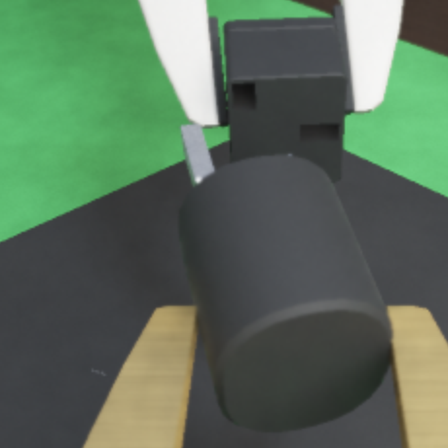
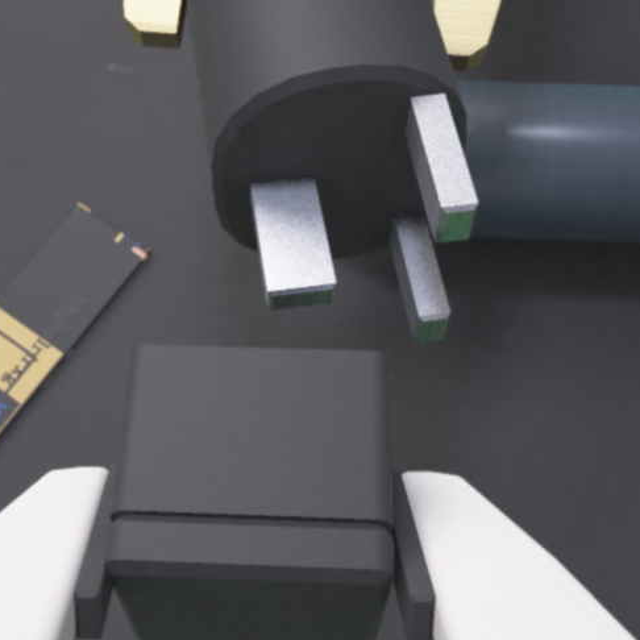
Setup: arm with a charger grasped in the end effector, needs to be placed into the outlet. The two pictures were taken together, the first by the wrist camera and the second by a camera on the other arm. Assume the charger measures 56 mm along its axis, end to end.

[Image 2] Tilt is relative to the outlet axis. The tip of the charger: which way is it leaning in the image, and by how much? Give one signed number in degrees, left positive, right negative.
-10.2°

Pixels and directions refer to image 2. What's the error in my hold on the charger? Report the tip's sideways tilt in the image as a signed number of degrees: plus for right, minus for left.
10.2°

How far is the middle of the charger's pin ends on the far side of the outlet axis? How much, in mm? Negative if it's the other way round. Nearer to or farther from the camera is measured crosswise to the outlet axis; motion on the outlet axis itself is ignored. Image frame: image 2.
-3.4

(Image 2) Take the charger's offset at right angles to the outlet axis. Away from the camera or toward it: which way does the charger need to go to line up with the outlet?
away
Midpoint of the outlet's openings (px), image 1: (287, 134)
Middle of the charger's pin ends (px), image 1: (238, 168)
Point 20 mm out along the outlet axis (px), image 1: (294, 193)
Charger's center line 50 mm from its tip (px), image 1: (298, 348)
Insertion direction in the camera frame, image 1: [-0.08, -0.75, 0.65]
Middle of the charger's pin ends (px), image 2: (364, 292)
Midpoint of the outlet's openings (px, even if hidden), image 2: (261, 415)
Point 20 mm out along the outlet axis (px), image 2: (269, 271)
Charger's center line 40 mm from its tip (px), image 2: (311, 53)
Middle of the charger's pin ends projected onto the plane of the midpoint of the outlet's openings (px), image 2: (365, 404)
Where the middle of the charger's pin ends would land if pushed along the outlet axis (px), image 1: (236, 124)

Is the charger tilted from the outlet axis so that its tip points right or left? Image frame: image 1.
Left
